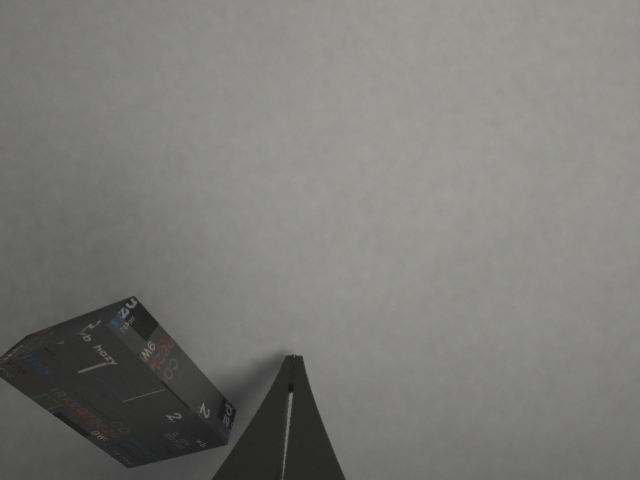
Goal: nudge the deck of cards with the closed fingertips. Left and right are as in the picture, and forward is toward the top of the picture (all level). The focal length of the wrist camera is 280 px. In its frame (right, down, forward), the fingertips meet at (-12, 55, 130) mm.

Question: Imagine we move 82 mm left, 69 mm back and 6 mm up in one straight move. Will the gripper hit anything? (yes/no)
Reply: yes

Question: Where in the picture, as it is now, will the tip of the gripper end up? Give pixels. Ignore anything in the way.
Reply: (151, 453)

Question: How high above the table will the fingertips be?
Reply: 14 mm
